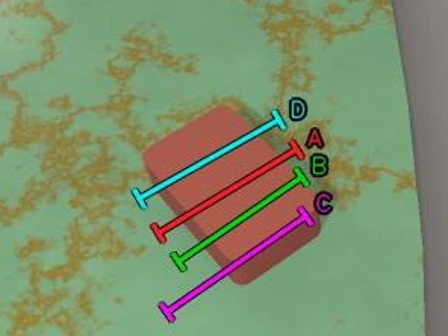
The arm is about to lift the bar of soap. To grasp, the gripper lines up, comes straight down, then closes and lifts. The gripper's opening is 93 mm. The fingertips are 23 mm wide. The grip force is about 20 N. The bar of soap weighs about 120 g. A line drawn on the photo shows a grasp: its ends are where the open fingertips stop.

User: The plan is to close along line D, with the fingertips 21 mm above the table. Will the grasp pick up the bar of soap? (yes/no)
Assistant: yes
